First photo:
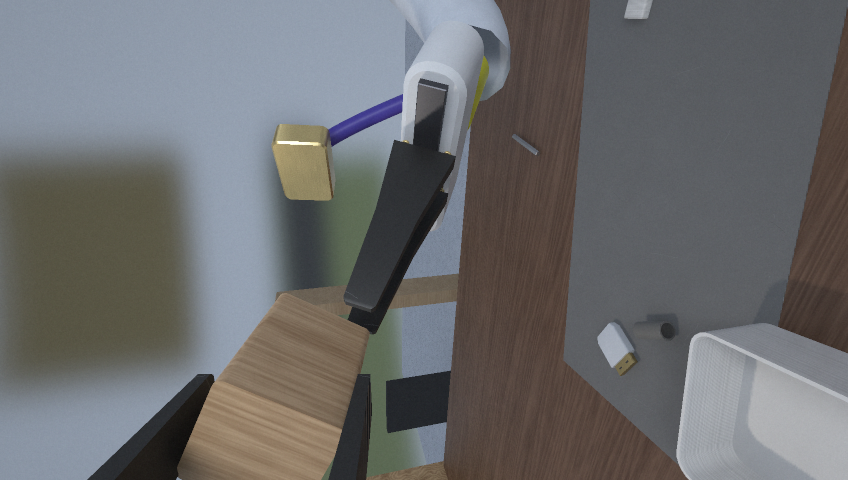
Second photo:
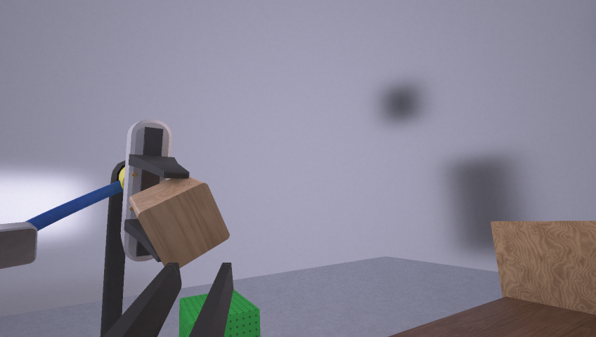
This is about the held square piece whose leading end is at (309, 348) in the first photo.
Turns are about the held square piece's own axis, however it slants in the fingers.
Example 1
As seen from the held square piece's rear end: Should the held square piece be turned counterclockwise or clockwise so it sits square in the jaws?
Counterclockwise
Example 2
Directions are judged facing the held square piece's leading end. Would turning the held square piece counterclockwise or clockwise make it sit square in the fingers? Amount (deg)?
Clockwise, 28°
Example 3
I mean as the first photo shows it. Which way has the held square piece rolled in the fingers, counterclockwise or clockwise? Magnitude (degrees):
Clockwise, 28°
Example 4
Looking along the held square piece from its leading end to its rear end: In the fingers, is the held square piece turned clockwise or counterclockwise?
Counterclockwise
